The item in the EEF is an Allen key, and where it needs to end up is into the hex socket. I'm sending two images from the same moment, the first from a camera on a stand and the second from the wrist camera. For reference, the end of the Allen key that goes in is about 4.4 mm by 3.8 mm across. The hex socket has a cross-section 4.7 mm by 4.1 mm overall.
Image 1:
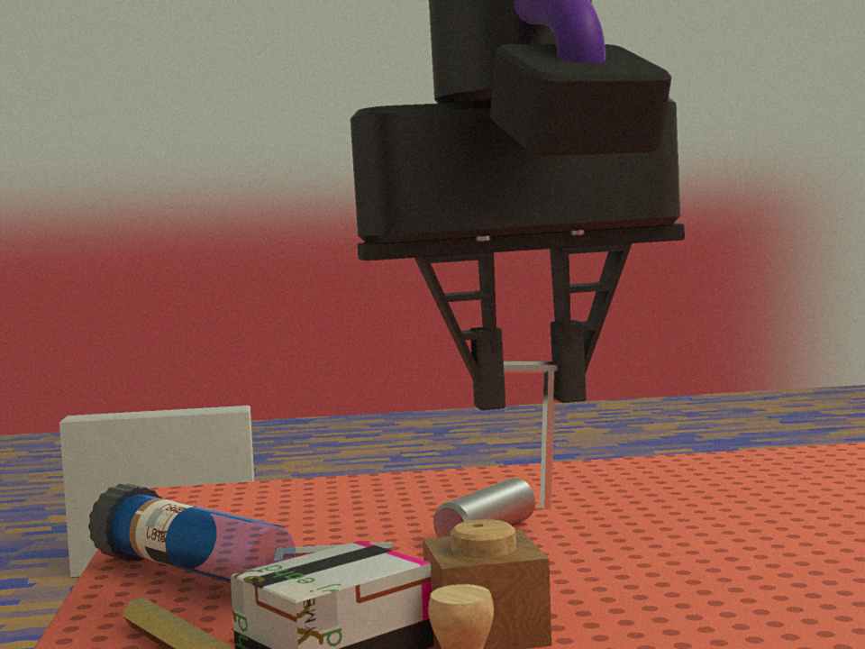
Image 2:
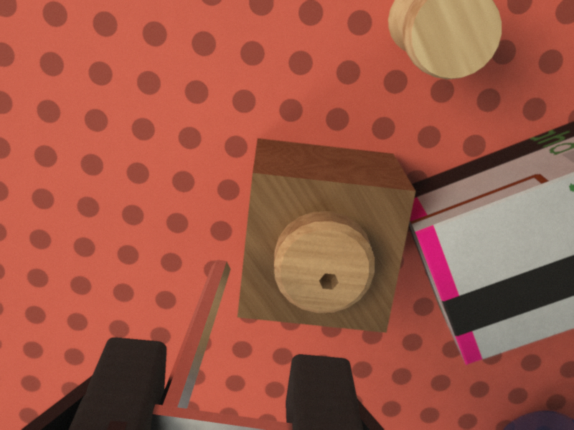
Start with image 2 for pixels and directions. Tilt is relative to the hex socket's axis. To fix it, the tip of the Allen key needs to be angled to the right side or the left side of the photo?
It needs to be angled to the left side.
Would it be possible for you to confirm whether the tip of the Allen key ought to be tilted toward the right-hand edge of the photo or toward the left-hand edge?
It ought to be tilted toward the left-hand edge.
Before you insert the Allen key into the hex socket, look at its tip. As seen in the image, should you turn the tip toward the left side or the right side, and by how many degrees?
The left side, 4 degrees
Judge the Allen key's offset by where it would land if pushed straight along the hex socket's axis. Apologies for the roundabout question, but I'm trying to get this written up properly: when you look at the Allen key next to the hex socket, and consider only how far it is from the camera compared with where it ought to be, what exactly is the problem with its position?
It's too close to the camera
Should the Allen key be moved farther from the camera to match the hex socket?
Yes
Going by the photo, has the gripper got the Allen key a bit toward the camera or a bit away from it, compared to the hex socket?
A bit toward the camera, 5.7 mm.
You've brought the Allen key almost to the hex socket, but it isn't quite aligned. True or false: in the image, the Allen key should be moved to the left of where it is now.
False
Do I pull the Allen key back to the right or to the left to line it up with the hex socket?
right
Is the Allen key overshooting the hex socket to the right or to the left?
left
